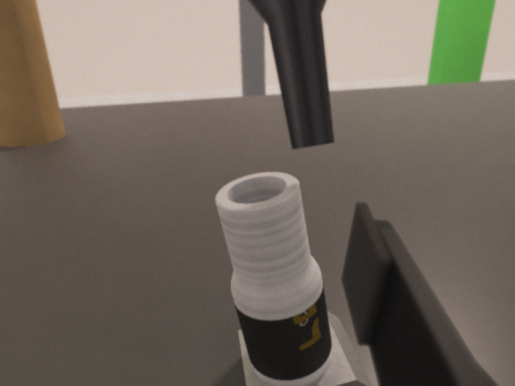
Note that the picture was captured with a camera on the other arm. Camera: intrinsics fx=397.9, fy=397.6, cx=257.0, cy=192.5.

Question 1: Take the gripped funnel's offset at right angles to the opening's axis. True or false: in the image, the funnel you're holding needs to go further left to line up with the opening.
True
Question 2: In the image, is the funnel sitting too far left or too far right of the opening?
Right
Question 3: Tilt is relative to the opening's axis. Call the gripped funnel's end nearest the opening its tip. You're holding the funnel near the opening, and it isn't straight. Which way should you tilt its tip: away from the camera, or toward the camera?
away
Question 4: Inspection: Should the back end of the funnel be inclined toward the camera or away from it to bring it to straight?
The back end should be inclined 20° toward the camera.
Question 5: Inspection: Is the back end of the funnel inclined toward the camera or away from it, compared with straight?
The back end is inclined 20° away from the camera.
